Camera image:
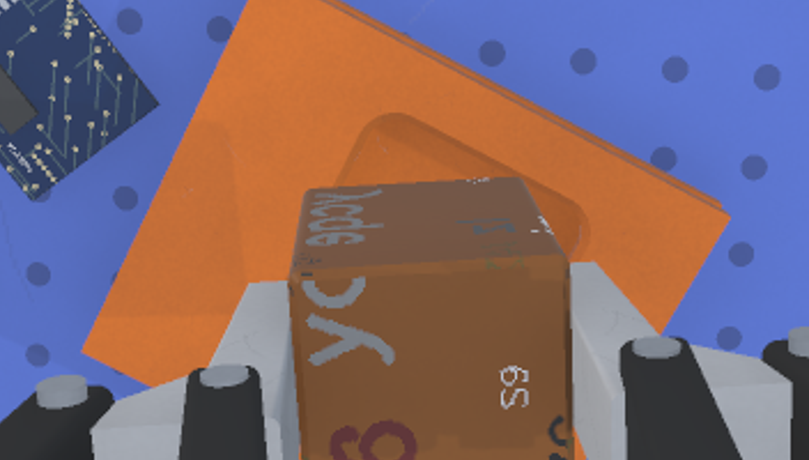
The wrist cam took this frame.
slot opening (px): [433, 267]
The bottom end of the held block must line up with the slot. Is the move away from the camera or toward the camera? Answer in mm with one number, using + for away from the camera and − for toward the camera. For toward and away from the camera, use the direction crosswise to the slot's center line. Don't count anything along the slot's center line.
4
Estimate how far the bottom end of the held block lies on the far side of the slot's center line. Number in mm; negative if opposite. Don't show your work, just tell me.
-4
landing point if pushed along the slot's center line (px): [429, 239]
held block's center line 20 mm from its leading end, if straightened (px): [409, 333]
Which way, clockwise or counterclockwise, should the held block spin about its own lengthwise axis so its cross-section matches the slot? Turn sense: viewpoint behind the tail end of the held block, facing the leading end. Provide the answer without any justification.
clockwise
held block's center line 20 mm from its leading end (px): [426, 334]
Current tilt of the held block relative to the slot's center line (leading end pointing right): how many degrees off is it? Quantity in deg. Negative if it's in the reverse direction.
-6
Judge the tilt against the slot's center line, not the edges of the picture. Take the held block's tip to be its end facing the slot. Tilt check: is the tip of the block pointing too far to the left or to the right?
left
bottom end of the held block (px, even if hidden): [419, 287]
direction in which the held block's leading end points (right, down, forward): [-0.06, -0.26, 0.96]
